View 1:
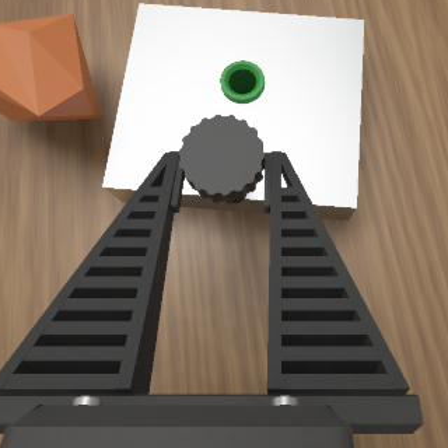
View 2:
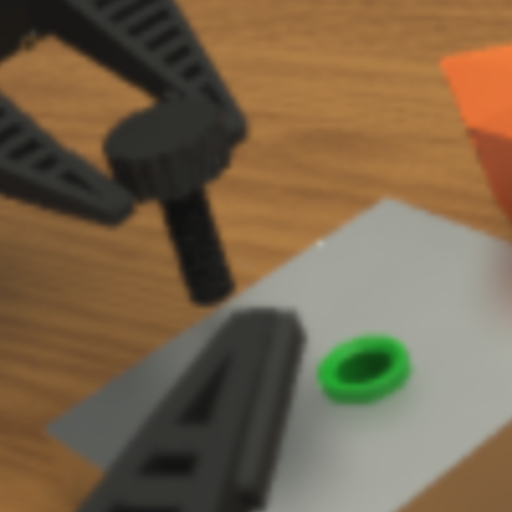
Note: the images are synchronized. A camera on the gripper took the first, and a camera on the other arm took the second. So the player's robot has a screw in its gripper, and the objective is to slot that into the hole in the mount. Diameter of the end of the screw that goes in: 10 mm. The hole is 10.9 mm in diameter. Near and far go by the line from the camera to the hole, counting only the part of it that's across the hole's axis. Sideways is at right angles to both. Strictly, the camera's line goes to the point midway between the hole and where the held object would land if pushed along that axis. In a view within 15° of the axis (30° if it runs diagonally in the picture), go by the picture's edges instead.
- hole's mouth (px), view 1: (242, 79)
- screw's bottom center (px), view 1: (234, 190)
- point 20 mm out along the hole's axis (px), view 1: (237, 50)
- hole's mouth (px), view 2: (361, 361)
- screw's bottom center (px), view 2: (212, 293)
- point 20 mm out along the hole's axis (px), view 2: (336, 270)
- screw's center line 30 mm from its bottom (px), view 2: (172, 164)
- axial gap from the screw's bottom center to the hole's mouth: 0.0012 m
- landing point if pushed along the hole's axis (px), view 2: (214, 299)
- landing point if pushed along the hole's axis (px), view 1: (234, 191)

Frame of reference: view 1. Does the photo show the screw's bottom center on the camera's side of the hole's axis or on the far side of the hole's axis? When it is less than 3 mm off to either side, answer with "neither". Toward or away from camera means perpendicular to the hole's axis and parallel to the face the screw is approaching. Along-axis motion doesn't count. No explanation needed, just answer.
camera's side

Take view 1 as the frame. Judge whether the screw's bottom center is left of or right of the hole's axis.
left

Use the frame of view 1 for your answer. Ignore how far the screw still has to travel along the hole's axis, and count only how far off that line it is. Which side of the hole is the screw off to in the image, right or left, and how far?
Left, 11.5 mm
